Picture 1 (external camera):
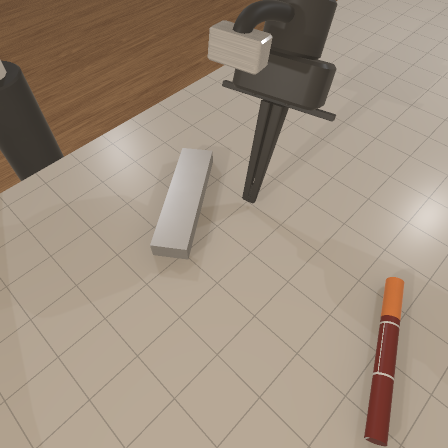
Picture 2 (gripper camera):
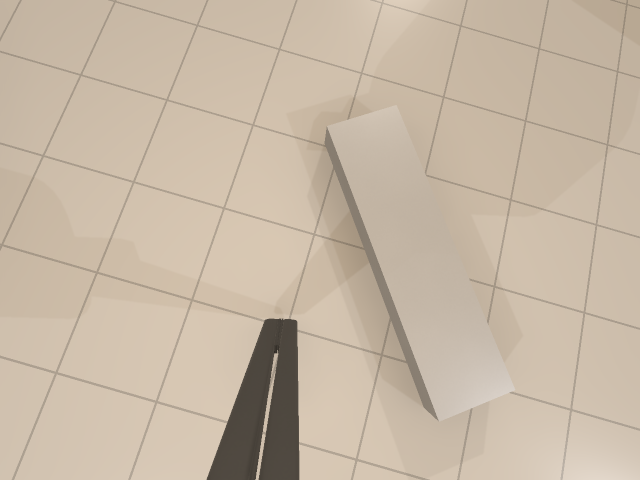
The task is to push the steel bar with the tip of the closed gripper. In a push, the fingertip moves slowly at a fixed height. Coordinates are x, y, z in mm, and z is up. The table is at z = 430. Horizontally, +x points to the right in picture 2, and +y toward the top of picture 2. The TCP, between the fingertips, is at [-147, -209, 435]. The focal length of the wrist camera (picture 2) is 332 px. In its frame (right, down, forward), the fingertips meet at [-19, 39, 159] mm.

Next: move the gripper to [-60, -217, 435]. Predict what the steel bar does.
It slides, and turns counterclockwise by about 25° (seen from above).

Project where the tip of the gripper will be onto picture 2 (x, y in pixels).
[459, 338]

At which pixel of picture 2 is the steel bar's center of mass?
[409, 253]
